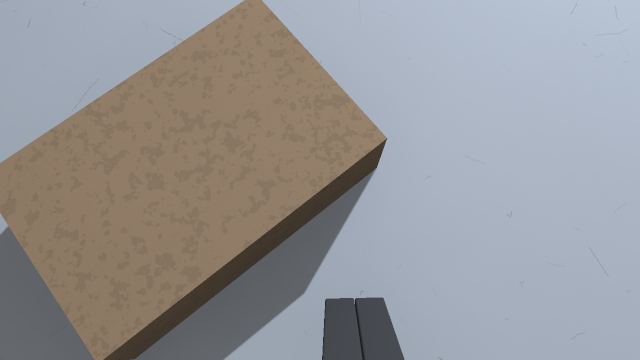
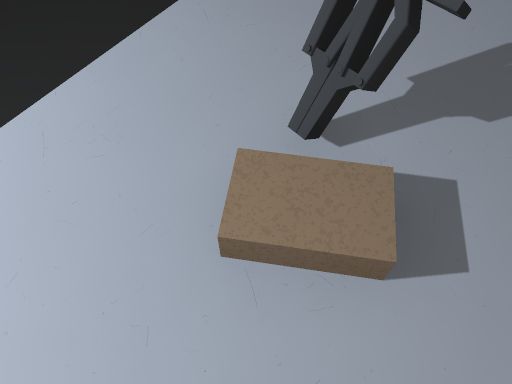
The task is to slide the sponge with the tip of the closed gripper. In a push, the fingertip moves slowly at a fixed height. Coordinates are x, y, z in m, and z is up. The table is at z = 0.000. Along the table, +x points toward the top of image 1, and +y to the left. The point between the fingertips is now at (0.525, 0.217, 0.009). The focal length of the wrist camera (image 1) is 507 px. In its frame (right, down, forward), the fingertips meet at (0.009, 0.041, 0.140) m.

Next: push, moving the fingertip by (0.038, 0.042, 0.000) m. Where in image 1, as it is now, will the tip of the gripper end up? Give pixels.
(211, 195)

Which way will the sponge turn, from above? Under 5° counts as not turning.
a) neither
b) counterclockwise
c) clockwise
a
